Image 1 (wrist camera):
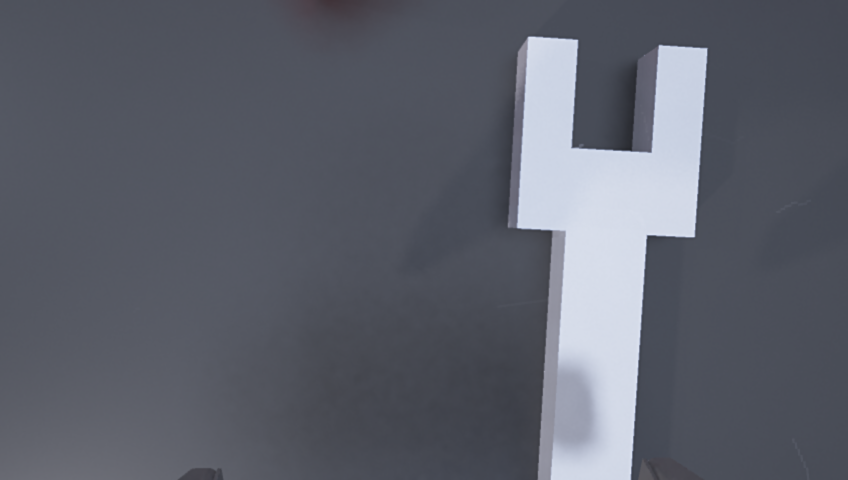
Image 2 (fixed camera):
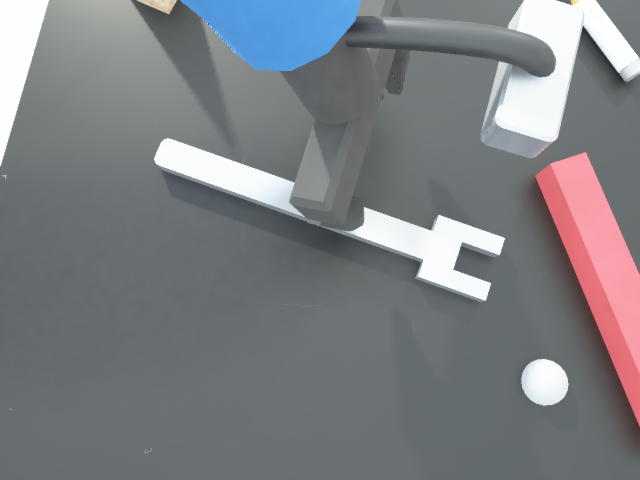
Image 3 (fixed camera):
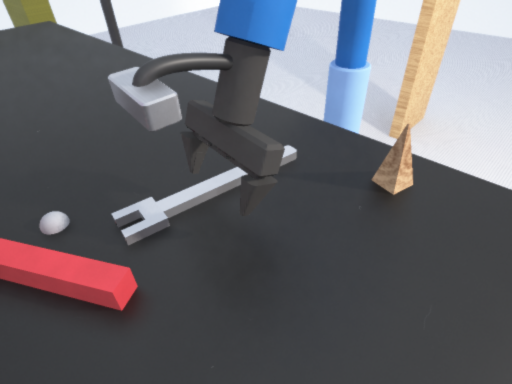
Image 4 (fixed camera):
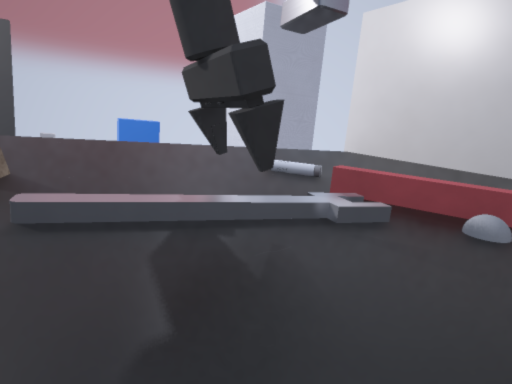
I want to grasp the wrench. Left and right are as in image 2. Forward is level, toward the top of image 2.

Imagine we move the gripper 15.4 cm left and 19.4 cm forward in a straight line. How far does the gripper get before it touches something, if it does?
About 21.2 cm
